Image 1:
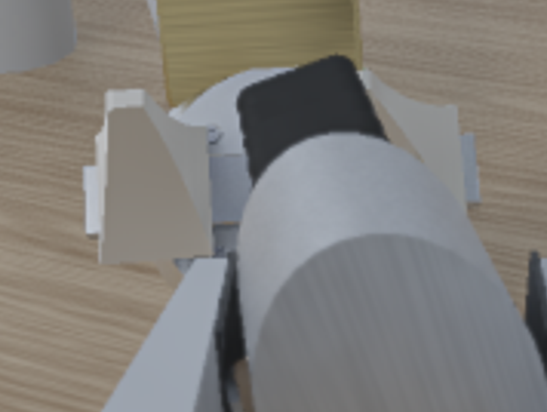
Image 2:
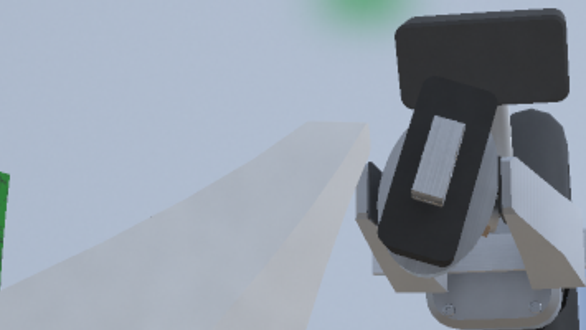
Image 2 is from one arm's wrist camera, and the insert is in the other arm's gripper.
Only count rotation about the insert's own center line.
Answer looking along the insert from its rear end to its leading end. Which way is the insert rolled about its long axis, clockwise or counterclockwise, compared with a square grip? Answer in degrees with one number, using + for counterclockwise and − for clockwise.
17

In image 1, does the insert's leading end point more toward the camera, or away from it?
away

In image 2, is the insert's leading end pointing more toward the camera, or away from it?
toward

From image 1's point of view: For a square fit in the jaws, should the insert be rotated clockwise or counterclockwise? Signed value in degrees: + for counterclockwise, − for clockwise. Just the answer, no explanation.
-17
